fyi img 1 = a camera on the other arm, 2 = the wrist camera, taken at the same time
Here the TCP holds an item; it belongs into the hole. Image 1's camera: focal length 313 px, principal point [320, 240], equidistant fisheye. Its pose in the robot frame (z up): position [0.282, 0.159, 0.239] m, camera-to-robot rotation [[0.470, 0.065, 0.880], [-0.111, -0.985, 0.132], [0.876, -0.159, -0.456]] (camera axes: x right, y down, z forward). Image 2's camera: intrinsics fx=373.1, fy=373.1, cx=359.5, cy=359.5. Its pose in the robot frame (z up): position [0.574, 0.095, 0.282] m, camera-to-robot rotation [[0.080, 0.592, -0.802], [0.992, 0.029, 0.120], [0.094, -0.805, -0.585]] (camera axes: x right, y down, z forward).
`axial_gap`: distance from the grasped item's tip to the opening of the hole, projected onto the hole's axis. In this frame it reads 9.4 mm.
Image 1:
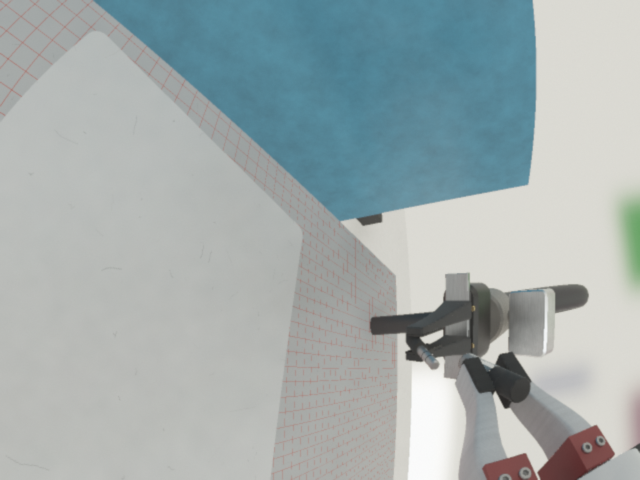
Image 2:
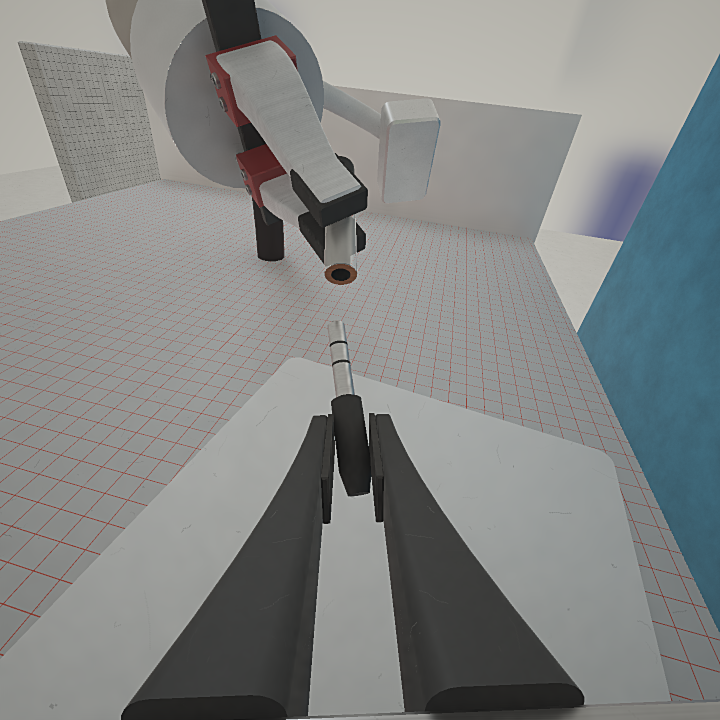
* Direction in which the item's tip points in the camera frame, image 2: [-0.14, -0.88, 0.45]
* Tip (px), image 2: [335, 323]
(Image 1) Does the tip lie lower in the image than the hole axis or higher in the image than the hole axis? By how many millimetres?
2.5 mm lower
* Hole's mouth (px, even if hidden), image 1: [467, 362]
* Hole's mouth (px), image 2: [340, 274]
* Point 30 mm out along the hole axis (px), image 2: [341, 354]
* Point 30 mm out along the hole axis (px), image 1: [447, 352]
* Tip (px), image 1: [435, 366]
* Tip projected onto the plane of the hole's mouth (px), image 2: [335, 302]
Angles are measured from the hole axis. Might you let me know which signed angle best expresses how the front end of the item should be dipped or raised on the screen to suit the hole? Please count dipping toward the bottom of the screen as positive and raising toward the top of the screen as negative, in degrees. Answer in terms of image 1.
-6.7°
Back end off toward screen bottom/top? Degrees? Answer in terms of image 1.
Toward screen top, 6.7°
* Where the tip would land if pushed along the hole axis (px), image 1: [441, 370]
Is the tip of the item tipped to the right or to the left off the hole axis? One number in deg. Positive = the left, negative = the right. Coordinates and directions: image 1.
+1.1
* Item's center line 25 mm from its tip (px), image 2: [344, 386]
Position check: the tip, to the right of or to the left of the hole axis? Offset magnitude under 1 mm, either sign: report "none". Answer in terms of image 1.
Left
